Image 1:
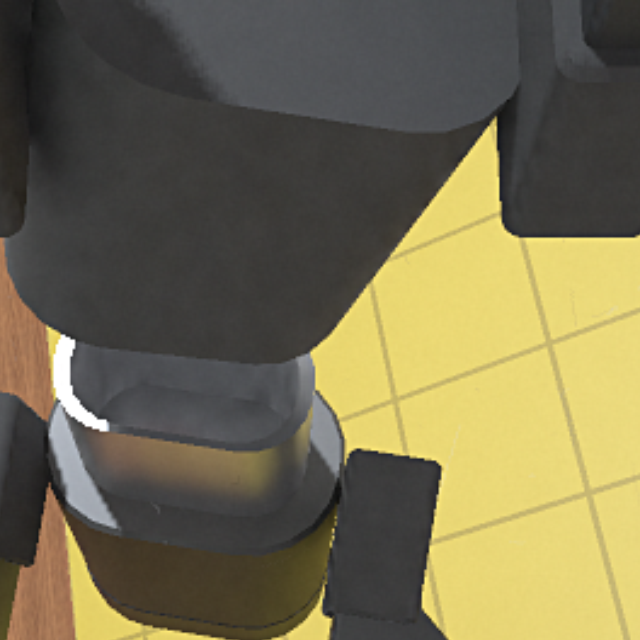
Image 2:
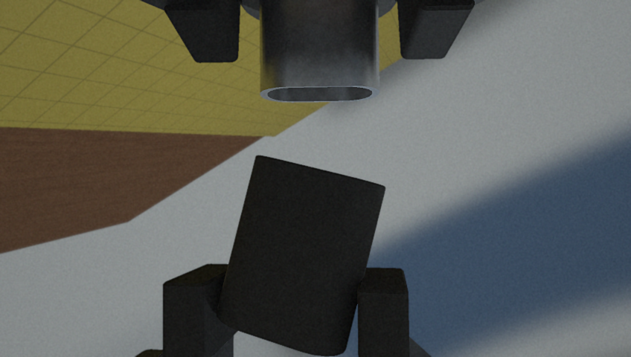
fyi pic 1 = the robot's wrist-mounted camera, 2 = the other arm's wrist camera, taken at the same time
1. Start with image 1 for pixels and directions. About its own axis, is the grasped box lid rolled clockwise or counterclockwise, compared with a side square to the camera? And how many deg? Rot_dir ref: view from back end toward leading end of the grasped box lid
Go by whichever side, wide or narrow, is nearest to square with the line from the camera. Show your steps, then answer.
Across its leading end, its midline runs from [4, 234] to [346, 277]
Square to the camera, that would run from [17, 182] to [337, 328]
So it's rolled about 19° counterclockwise
Answer: 19 deg counterclockwise
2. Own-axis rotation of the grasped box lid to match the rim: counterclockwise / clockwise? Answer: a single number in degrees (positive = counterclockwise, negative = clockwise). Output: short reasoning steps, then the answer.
Across its leading end, its midline runs from [4, 234] to [346, 277]
Matched to the rim, that would run from [8, 208] to [344, 303]
So it's rolled about 9° counterclockwise
Answer: -9
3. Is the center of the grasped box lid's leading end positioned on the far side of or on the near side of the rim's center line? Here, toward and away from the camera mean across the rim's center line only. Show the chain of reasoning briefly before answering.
Image 1: leading end at [180, 256], rim at [183, 373]
Image 2: leading end at [320, 170], rim at [319, 94]
Let g be the gap along the axis, d the offset away from image 1's camera, and s the offset to the right in image 1
s ≈ 0.9 mm
In image 1 it looks 9.0 mm out along the axis: 0.42 g + 0.91 d - 0.01 s = 9.0
In image 2 it looks 15.4 mm out along the axis: 0.97 g + 0.22 d + 0.07 s = 15.4
Solving: g = 15.2 mm, d = 2.9 mm
Answer: far side
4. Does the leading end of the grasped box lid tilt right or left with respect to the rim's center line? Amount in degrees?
14 deg left
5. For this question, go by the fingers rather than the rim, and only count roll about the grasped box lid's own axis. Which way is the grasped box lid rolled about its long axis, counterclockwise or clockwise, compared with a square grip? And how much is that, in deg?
0 deg
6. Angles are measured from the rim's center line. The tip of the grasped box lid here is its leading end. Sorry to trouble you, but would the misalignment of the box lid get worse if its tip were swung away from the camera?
Yes
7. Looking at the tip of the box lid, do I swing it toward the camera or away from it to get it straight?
Toward
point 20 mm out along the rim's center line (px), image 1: [168, 259]
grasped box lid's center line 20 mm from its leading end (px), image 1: [241, 112]
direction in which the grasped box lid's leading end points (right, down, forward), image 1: [-0.23, 0.22, 0.95]
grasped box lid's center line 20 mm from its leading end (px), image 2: [297, 265]
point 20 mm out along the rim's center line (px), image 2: [321, 195]
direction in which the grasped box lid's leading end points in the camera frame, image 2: [0.24, -0.97, 0.02]
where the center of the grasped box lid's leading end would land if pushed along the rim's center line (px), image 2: [319, 98]
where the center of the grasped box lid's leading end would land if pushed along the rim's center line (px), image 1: [190, 342]
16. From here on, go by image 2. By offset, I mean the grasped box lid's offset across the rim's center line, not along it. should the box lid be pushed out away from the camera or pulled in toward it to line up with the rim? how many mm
pulled in toward the camera, 3.1 mm
